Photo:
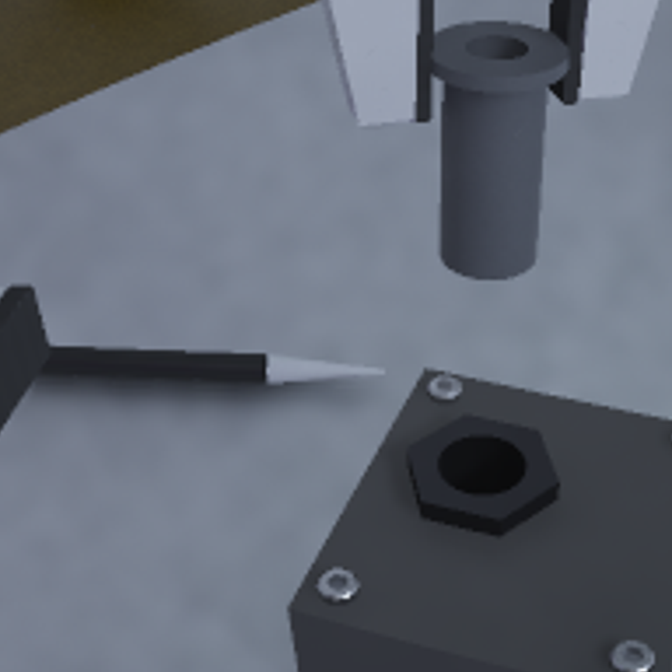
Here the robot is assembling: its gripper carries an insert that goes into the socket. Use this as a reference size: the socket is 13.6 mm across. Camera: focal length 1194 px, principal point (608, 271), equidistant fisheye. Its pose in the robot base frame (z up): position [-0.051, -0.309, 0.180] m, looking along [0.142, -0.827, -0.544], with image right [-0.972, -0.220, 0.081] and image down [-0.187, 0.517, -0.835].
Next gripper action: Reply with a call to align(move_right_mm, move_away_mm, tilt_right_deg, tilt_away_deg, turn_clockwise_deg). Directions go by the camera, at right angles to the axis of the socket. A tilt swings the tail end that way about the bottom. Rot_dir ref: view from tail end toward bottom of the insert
align(-0.1, -0.1, 0, 0, 0)
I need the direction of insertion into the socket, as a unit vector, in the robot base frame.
[0.00, 0.00, -1.00]
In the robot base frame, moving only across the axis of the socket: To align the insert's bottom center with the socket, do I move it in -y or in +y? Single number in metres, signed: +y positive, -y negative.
0.0002
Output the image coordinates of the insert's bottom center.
(488, 253)
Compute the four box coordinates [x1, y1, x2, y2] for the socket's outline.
[437, 435, 526, 495]
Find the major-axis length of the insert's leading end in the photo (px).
97
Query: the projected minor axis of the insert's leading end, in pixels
52
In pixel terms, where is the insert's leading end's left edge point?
(439, 251)
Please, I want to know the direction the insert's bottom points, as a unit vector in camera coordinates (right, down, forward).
[-0.08, 0.83, 0.55]
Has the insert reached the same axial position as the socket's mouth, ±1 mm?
no
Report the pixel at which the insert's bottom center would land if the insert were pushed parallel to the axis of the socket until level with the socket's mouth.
(482, 464)
